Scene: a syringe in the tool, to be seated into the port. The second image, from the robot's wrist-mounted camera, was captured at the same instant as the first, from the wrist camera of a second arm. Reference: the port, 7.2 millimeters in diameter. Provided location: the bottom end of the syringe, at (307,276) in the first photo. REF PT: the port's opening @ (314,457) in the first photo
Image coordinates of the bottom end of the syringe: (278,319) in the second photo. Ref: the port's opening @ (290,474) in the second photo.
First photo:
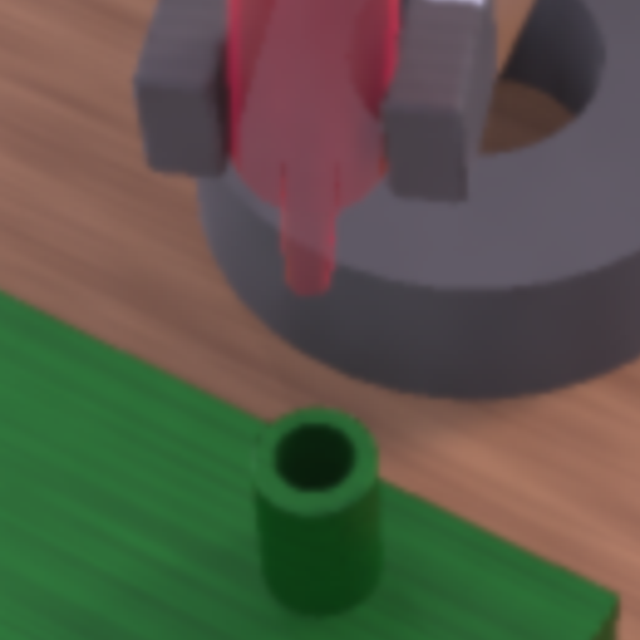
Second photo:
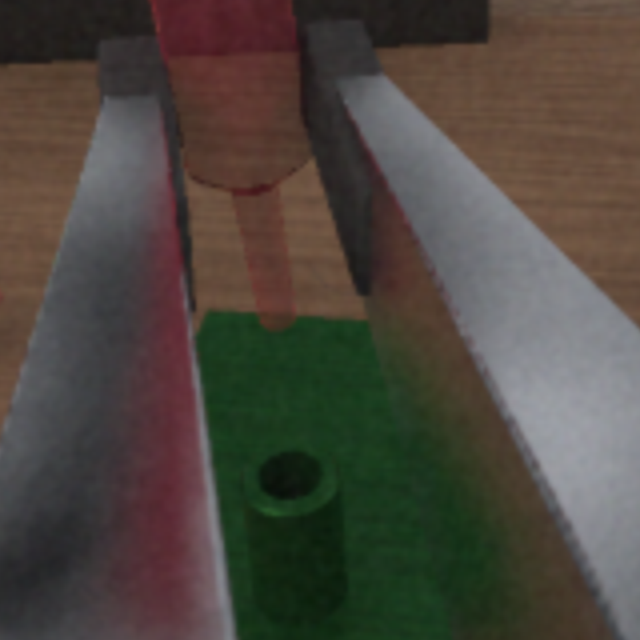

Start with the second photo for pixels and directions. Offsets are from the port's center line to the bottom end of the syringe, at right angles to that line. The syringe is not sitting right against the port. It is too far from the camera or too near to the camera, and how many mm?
Too near to the camera, by 2.2 mm.
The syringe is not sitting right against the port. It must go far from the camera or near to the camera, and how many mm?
Far from the camera, by 2.2 mm.
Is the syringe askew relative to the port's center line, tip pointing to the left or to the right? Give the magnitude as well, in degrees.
4 deg right
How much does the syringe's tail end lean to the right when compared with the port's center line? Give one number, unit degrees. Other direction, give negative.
-4
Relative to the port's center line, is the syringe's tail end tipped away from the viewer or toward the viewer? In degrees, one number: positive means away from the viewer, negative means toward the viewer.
+3
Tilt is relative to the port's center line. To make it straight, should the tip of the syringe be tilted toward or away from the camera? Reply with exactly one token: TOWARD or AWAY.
AWAY
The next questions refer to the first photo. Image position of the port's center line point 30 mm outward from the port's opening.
(299,245)
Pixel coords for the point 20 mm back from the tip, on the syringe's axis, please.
(311,134)
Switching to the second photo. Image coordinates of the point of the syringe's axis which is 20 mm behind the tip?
(246,139)
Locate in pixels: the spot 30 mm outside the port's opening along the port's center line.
(269,246)
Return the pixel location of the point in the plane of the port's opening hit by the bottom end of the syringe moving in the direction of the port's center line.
(293,490)
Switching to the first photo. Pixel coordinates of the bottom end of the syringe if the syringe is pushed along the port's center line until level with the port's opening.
(319,435)
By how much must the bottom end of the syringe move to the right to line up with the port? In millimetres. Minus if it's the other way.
-0.5
